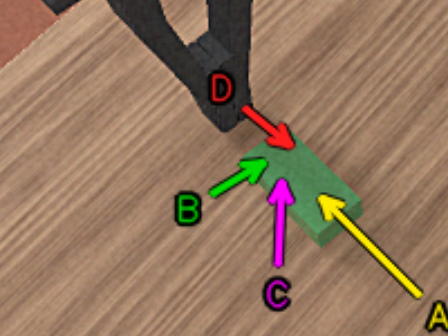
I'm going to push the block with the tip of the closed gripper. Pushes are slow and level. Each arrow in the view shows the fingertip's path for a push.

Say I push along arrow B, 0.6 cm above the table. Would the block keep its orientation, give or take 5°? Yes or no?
No

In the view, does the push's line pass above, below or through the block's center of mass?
Above it

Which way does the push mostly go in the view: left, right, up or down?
right

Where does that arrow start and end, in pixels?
From [213, 193] to [262, 163]
